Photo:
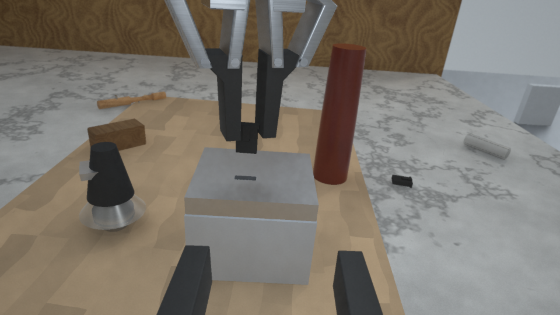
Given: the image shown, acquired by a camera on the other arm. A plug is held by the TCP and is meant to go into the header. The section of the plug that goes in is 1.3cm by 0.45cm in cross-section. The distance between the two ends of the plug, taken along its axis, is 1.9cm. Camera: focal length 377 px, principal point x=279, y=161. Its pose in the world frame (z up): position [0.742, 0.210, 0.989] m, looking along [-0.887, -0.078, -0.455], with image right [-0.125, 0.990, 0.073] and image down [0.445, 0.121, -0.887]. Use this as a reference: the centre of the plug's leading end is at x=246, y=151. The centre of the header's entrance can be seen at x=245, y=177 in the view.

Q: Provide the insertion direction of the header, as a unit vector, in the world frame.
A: [0.00, 0.00, -1.00]
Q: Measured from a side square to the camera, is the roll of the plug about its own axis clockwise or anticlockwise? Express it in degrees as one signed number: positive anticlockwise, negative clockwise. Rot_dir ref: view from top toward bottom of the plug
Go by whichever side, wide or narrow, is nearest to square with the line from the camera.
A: -5
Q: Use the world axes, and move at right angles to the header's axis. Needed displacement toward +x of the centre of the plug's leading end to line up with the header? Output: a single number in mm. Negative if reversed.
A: 4.2
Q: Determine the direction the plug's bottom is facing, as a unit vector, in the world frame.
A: [0.00, 0.00, -1.00]
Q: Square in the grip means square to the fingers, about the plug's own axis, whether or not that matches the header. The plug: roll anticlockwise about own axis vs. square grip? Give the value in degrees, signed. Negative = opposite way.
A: -22
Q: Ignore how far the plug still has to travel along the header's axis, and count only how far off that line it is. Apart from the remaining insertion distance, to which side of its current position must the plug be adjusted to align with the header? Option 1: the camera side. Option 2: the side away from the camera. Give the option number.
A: 1
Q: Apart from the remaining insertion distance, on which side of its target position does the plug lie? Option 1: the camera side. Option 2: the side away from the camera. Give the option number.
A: 2
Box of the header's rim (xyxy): [234, 175, 256, 180]
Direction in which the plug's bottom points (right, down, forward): [-0.07, 0.89, 0.46]
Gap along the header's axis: 16.2 mm
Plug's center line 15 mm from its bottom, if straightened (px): x=247, y=129
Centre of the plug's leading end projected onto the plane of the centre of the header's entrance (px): x=245, y=174
